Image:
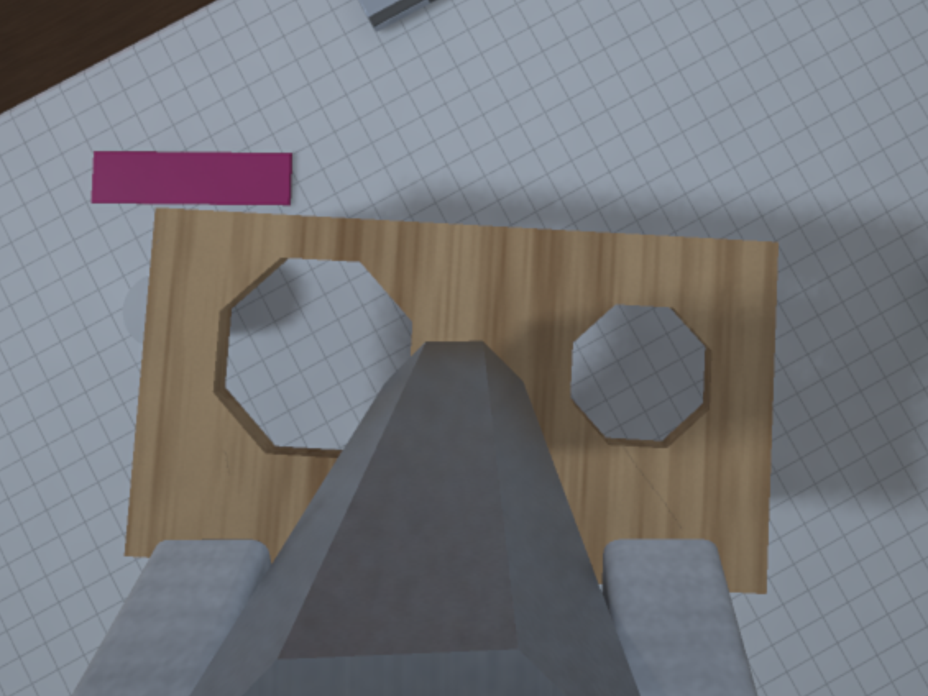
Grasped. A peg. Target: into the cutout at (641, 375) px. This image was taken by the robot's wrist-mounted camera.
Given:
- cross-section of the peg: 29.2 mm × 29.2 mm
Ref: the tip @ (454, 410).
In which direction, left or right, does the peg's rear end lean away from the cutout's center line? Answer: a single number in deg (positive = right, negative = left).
5

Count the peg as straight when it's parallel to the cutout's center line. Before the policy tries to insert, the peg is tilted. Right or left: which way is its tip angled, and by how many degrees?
Left, 5 degrees

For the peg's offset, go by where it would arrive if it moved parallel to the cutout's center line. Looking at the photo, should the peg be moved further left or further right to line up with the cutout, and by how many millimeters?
Further right, 42.0 mm

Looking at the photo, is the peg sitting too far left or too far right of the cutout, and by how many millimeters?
Too far left, 42.0 mm

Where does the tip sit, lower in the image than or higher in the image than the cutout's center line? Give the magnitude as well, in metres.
lower, 0.0046 m

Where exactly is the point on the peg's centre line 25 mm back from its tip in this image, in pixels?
(451, 440)

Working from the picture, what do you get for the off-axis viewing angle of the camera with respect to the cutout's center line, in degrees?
12 degrees

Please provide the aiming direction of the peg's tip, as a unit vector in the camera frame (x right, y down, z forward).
[-0.08, 0.06, 1.00]

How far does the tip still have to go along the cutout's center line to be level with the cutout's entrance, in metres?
Unclear from nearly end-on: roughly 0.0070 to 0.0270 m. A side view would settle it.

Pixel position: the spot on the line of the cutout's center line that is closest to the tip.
(652, 388)

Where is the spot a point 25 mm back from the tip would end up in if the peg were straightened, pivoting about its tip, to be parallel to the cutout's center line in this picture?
(439, 439)

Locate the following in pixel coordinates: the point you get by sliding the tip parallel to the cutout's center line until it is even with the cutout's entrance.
(461, 395)
